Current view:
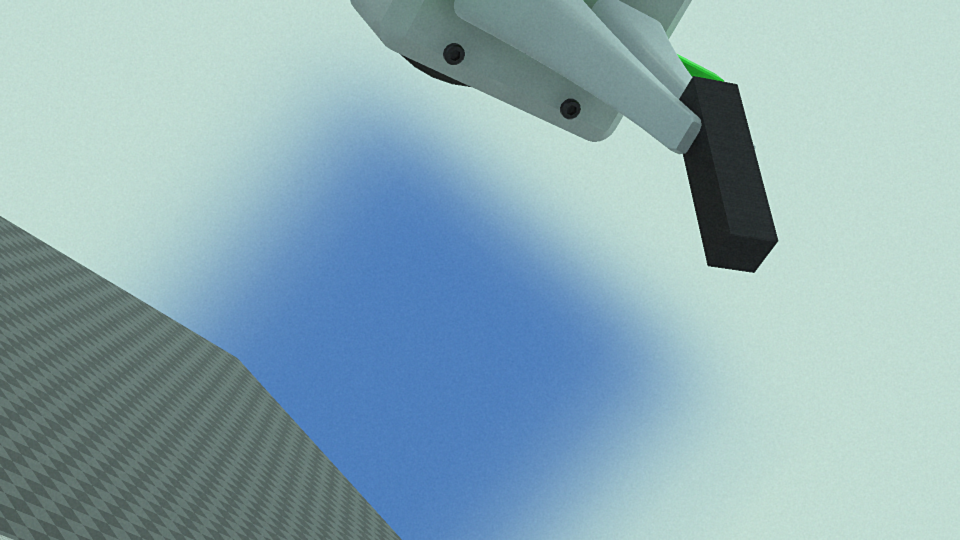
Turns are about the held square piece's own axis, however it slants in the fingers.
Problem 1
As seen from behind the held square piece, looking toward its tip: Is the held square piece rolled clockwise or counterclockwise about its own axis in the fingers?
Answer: clockwise

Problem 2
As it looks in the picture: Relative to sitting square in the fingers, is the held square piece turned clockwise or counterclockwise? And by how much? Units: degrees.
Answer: counterclockwise, 17°

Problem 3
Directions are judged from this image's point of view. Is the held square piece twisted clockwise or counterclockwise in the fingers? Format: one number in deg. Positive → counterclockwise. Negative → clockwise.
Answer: 17
